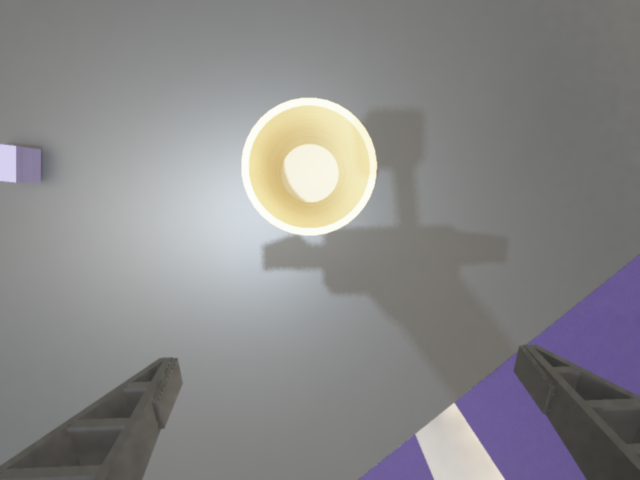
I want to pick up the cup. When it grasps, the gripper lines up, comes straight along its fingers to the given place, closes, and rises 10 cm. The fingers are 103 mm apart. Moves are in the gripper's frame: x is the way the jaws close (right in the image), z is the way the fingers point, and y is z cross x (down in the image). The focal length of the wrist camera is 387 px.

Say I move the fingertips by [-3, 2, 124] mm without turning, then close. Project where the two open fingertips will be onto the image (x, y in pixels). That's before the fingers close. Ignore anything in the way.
[238, 228] and [409, 223]

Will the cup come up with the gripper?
No.

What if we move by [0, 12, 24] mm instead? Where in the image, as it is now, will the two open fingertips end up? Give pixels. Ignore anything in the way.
[205, 352] and [478, 342]

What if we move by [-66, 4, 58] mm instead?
[71, 292] and [303, 285]

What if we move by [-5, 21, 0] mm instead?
[175, 422] and [488, 410]

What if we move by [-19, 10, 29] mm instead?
[159, 339] and [426, 330]

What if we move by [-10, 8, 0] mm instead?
[151, 390] and [479, 378]

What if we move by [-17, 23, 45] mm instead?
[181, 341] and [417, 333]
